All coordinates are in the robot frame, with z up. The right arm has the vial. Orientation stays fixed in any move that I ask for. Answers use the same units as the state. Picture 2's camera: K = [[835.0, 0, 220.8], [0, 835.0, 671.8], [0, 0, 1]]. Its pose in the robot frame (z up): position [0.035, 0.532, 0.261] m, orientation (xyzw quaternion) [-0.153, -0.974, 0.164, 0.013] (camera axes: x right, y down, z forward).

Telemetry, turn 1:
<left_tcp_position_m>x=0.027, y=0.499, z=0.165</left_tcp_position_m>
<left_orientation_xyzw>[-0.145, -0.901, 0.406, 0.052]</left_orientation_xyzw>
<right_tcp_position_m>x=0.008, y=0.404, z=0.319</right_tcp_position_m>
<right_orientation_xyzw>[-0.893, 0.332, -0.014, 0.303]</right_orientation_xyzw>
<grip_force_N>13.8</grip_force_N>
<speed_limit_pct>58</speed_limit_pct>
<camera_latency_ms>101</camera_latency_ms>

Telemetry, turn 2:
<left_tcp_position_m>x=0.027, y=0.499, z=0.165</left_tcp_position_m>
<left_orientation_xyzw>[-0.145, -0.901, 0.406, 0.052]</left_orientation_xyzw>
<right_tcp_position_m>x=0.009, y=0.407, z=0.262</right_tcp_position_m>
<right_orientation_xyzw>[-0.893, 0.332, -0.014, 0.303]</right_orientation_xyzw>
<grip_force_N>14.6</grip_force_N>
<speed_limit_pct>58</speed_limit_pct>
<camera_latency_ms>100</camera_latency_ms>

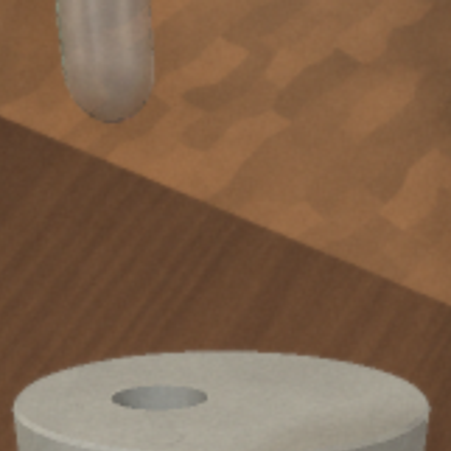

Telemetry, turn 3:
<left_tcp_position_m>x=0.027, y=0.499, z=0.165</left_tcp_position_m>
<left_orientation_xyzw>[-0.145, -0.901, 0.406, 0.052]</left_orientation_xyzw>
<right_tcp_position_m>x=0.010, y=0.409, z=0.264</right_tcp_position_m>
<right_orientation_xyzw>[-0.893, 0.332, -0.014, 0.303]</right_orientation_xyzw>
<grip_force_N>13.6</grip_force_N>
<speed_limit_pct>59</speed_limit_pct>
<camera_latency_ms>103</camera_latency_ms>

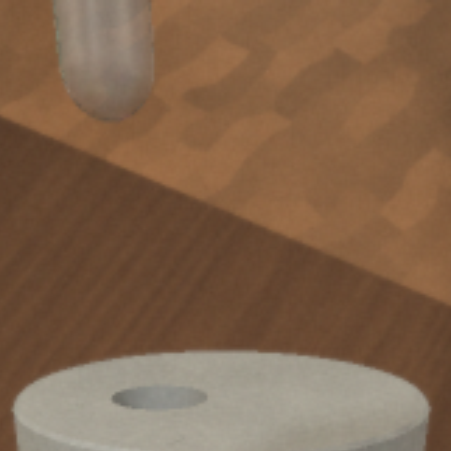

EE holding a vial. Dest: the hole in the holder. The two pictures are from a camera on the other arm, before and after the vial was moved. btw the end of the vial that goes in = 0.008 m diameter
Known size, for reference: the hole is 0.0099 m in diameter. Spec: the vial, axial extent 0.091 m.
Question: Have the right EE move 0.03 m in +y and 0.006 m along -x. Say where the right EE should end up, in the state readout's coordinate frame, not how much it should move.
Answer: x=0.004, y=0.439, z=0.264

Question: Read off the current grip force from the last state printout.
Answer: 13.6 N
